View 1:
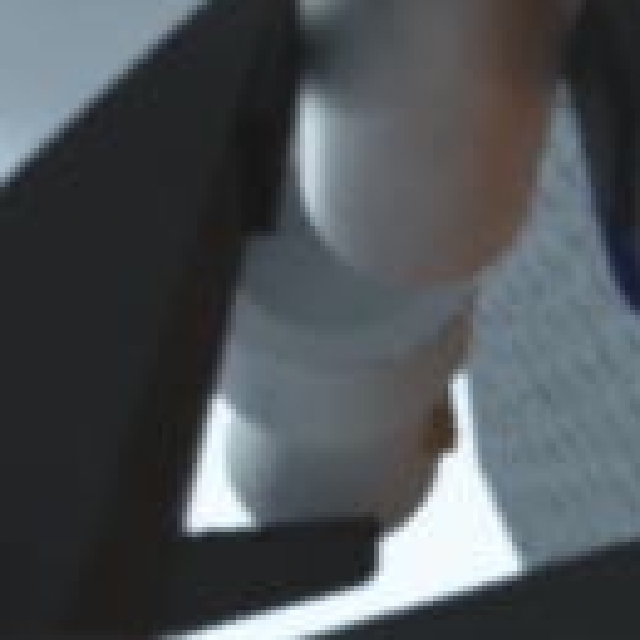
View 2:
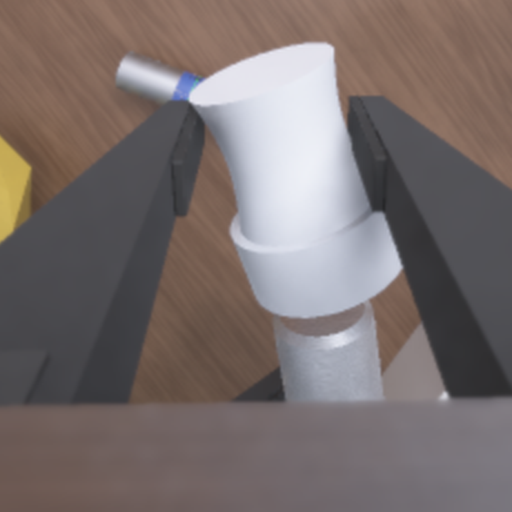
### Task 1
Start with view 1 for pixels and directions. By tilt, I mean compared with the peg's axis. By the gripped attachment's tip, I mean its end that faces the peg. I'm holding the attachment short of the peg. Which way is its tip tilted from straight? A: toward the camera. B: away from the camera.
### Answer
B
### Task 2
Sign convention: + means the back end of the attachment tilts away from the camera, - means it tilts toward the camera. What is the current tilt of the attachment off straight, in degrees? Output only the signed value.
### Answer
-10.2
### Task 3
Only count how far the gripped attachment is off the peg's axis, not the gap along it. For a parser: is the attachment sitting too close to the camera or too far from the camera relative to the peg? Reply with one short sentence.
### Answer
It is too far from the camera.
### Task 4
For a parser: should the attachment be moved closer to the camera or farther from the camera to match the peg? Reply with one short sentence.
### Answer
It should be moved closer to the camera.
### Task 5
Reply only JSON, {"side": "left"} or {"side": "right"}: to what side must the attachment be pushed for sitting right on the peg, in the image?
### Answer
{"side": "right"}
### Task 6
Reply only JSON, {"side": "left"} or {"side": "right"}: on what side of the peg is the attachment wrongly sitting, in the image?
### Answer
{"side": "left"}
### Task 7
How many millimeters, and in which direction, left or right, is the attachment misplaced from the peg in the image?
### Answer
9 mm, left
